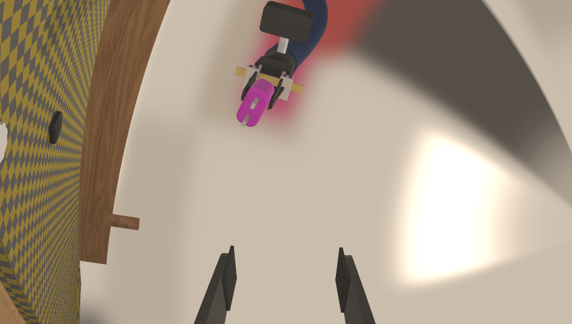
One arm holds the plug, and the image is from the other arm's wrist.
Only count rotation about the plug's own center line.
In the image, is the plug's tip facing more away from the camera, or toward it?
Toward
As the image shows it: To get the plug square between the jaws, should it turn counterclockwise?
Yes
